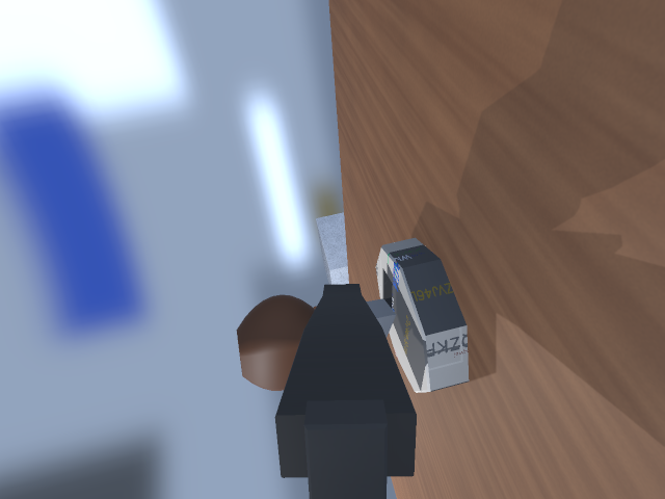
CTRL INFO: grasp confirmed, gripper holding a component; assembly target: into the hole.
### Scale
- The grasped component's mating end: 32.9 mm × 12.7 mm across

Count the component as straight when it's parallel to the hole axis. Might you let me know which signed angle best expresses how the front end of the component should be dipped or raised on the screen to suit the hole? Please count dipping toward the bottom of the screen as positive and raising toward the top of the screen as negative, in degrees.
-2°
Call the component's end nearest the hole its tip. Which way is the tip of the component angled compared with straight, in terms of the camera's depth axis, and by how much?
Away from the camera, 14°
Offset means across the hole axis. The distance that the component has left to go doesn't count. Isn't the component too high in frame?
No
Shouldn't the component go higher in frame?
Yes
